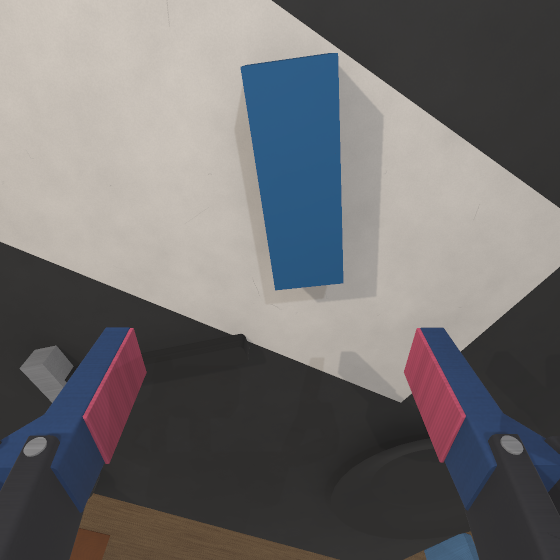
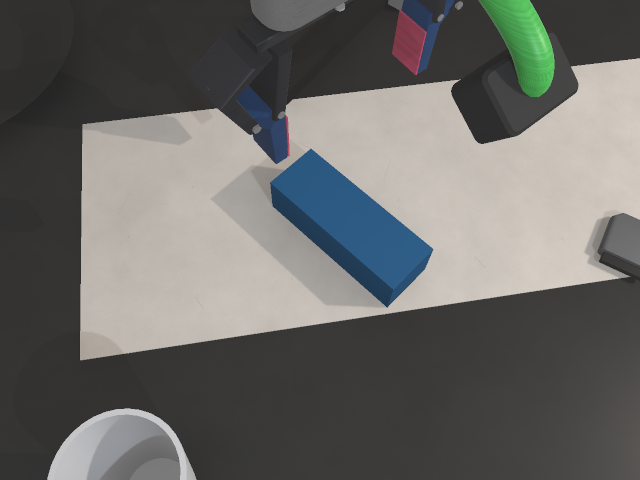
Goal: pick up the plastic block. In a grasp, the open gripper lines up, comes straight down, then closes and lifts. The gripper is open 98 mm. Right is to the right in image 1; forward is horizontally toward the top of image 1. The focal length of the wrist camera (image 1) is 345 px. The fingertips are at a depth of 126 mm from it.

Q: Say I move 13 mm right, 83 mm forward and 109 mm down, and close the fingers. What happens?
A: It's held firmly, and lifts cleanly.

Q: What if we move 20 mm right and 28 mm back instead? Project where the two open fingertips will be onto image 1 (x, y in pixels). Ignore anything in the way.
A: [204, 400] and [443, 399]

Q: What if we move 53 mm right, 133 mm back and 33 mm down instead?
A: [283, 461] and [433, 461]

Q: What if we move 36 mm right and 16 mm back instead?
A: [243, 380] and [493, 379]

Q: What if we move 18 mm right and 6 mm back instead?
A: [193, 363] and [454, 362]
